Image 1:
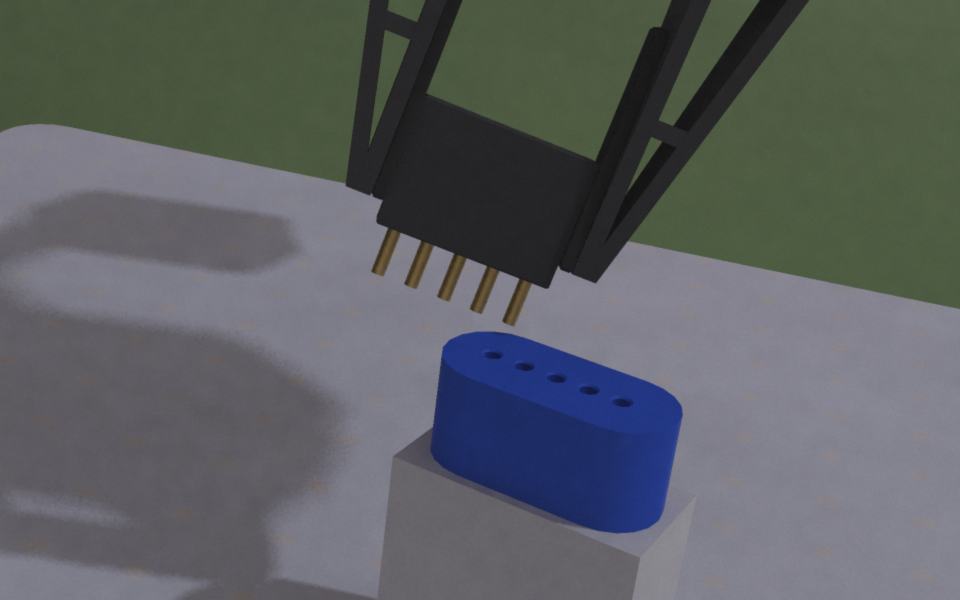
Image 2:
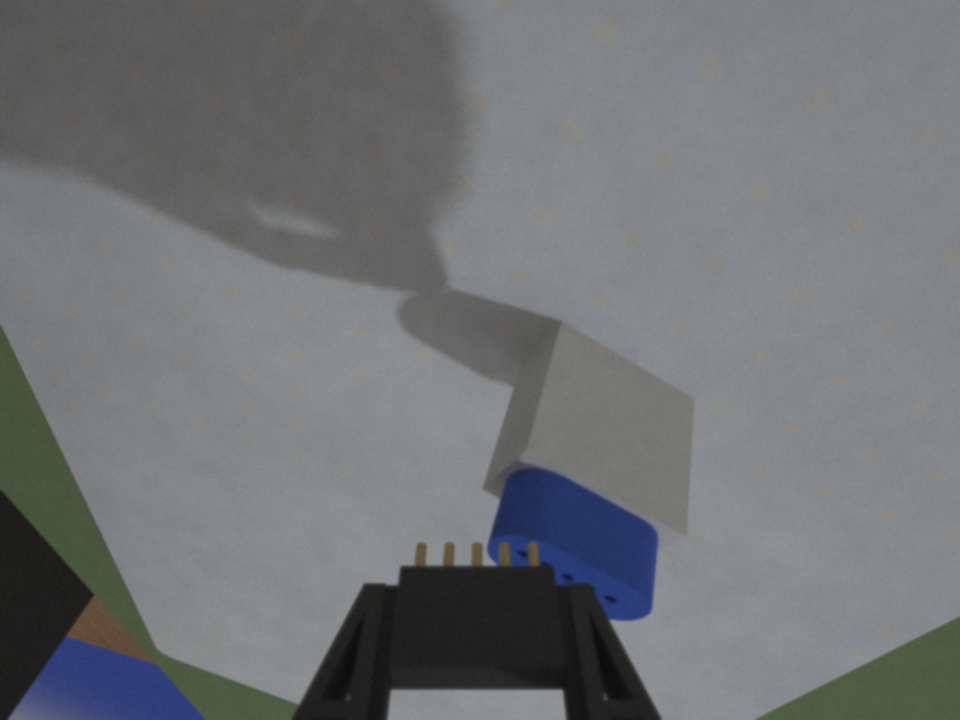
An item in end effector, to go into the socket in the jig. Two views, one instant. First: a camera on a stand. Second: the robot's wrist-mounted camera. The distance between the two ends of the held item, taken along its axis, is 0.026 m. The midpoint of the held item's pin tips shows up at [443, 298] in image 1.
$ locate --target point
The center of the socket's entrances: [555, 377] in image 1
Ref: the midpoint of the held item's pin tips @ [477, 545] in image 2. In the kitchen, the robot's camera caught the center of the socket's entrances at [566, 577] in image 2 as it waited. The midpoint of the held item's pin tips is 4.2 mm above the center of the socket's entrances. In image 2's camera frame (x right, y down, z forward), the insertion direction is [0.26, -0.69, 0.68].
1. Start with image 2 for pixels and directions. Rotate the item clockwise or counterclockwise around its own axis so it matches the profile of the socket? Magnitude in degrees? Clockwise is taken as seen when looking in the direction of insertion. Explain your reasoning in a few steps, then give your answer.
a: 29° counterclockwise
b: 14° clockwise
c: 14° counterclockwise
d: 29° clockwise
Across its leading end, its midline runs from [416, 545] to [537, 545]
Matched to the socket, that would run from [422, 524] to [528, 566]
So it's rolled about 29° counterclockwise
Answer: d
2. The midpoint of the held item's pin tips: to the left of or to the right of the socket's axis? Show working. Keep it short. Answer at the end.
Leading end at [477, 545], socket at [566, 577]
Gap along the axis ≈ 4.2 mm
Pushed straight in, it lands at [482, 526]
Its miss has a component of 93.2 px left
Scale that way ≈ 5.26 px/mm
Offset = 93.2 / 5.26 = 17.7 mm
Answer: left
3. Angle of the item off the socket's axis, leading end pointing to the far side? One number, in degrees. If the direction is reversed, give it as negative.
+16
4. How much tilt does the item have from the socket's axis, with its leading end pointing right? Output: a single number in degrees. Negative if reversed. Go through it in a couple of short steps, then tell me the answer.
Leading end at [477, 545]
20 mm back along its center line: [476, 641]
If it were straight, that would be at [445, 653]
The difference has a component of 29.3 px right
At about 6.24 px/mm, that's 29.3 / 6.24 = 4.7 mm
Its back end leans asin(4.7 / 20) = 14° that way, so its leading end points left
Answer: -14
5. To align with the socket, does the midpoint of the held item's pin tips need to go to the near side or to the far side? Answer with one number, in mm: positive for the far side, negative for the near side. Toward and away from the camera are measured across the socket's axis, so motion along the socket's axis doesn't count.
+10.7
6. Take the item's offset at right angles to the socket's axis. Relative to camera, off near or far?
Near
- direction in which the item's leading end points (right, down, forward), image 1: [-0.37, 0.92, 0.16]
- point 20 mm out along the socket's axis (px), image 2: [546, 681]
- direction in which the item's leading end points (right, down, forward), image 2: [0.00, -0.51, 0.86]
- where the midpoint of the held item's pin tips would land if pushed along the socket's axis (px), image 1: [440, 324]
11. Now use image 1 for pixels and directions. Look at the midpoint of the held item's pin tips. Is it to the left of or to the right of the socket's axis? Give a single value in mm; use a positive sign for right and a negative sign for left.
-17.3
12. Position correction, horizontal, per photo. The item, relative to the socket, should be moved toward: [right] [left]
Right
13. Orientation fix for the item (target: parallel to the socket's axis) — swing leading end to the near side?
no
